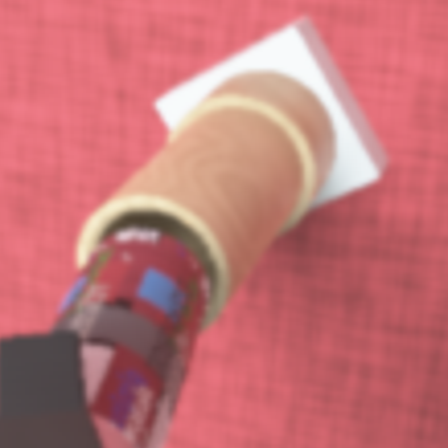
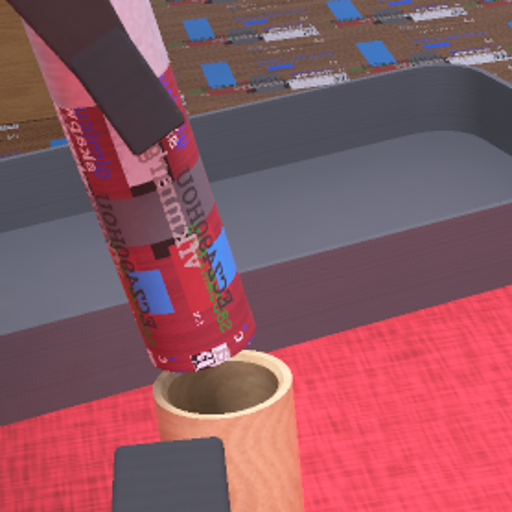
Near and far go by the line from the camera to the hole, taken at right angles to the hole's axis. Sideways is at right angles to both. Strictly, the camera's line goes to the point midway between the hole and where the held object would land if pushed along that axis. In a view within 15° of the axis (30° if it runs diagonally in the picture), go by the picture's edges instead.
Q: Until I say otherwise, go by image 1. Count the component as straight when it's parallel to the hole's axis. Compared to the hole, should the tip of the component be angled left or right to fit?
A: Right.
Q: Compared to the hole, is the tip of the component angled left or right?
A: Left.
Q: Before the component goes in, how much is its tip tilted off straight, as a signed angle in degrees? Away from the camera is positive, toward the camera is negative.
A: +7°
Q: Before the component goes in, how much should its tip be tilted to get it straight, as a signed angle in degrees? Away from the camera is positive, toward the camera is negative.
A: -7°
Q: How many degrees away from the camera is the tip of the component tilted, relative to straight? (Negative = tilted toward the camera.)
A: 7°
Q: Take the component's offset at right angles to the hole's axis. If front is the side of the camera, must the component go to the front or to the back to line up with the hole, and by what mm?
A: To the back, 3.6 mm.
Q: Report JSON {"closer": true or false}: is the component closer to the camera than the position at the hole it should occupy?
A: {"closer": true}
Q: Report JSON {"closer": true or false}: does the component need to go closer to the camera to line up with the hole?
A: {"closer": false}
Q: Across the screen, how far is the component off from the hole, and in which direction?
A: 1.0 mm to the right
